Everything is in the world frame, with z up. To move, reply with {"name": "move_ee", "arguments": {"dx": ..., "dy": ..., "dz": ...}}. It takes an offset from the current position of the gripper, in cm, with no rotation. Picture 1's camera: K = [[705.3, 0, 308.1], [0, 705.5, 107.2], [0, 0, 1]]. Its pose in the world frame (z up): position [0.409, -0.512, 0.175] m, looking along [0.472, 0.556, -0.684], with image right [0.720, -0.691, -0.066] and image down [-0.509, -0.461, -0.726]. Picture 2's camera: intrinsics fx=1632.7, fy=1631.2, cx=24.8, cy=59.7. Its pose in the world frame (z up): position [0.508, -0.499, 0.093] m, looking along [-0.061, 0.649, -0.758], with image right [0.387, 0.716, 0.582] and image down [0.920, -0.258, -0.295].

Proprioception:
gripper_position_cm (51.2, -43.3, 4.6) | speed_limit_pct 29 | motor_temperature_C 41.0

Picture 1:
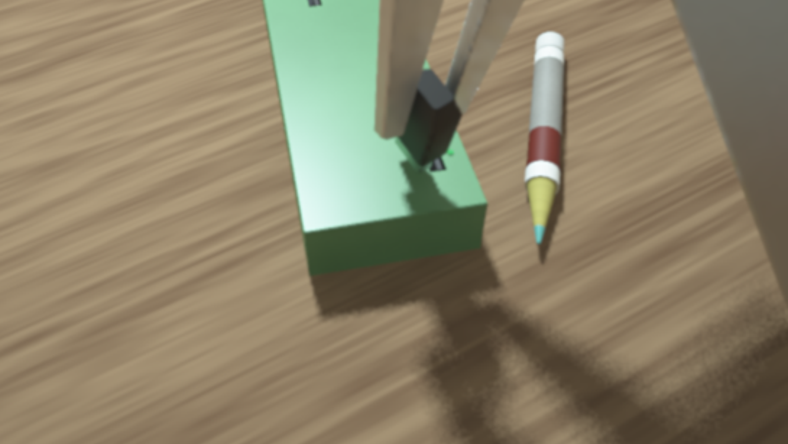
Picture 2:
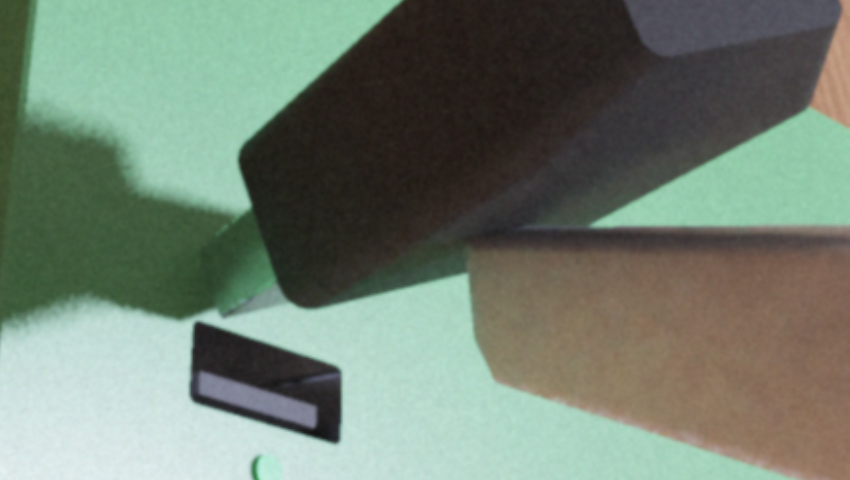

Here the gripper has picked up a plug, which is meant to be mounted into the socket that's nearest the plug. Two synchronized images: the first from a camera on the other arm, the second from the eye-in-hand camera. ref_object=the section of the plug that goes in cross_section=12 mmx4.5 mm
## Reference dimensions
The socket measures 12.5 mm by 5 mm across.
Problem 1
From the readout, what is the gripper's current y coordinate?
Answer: -43.3

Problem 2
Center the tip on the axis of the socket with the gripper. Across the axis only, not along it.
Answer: {"name": "move_ee", "arguments": {"dx": 0.6, "dy": -0.3, "dz": 0.0}}

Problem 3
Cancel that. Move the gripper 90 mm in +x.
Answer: {"name": "move_ee", "arguments": {"dx": 9.0, "dy": 0.0, "dz": 0.0}}
